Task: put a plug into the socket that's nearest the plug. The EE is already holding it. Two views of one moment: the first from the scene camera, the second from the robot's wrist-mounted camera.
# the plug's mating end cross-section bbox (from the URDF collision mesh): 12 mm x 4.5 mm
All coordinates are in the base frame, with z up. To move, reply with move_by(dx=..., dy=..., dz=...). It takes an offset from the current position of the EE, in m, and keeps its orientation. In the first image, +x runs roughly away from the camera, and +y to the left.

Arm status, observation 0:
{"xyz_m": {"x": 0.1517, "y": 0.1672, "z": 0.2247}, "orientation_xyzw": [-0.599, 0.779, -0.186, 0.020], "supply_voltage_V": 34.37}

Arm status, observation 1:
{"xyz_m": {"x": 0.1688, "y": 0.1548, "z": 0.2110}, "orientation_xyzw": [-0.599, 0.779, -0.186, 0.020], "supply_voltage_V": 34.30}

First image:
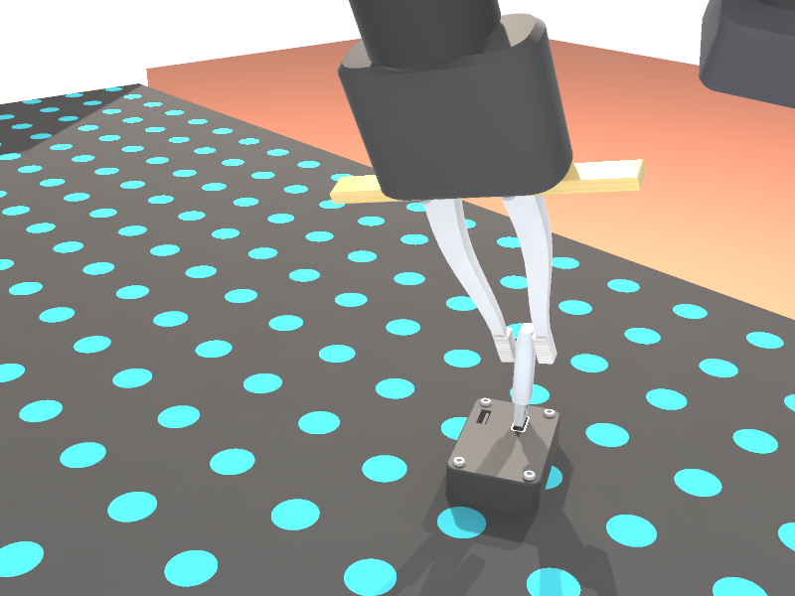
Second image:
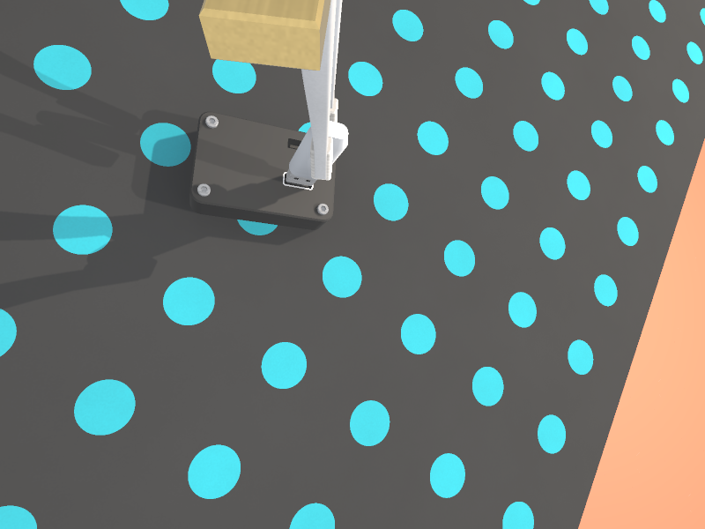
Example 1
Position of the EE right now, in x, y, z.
{"x": 0.1688, "y": 0.1548, "z": 0.2110}

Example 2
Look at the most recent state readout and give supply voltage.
34.30 V
